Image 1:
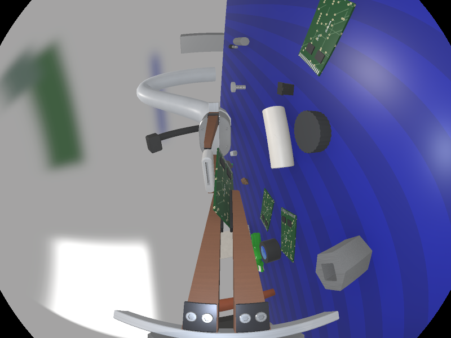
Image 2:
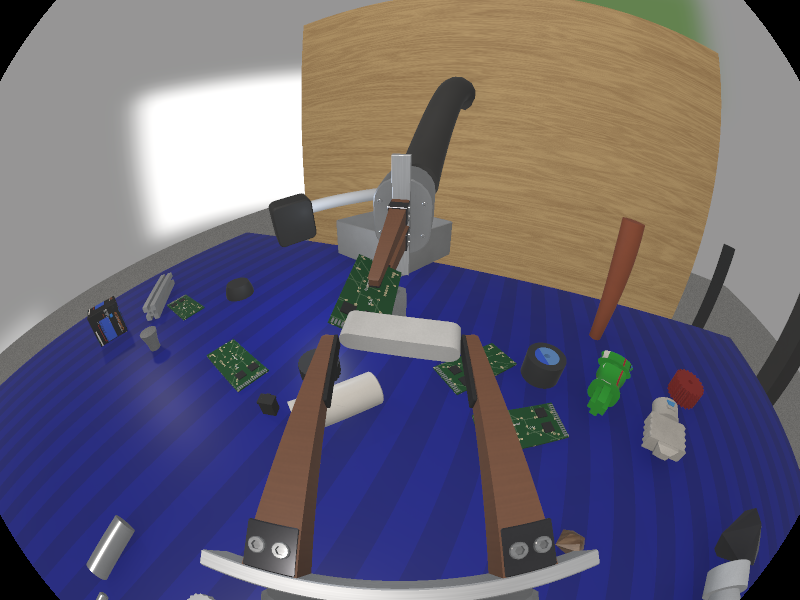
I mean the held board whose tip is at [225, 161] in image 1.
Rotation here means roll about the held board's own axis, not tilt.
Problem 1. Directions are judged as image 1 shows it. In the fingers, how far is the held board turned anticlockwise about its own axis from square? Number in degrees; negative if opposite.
+24
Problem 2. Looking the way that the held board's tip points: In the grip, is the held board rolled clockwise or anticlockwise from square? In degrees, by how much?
24° anticlockwise
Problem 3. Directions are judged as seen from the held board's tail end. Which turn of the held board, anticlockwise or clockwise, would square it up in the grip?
clockwise
